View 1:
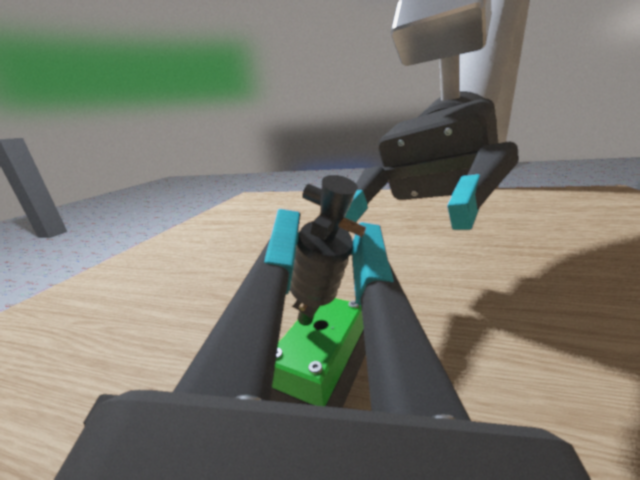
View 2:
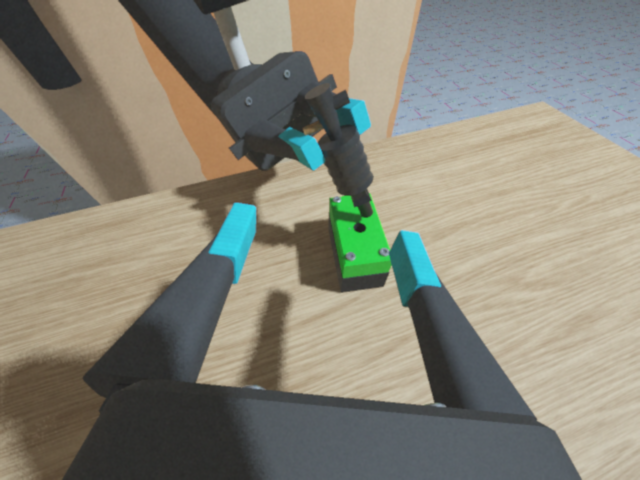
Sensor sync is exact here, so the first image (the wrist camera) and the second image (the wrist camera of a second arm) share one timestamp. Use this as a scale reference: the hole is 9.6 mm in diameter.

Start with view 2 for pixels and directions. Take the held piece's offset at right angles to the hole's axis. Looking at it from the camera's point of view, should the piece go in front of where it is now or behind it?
front
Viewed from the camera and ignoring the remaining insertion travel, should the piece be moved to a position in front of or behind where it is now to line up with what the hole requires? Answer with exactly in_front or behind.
in_front
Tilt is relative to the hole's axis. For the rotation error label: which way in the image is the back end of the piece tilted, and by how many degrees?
Left, 23°
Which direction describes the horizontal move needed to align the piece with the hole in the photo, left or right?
Left
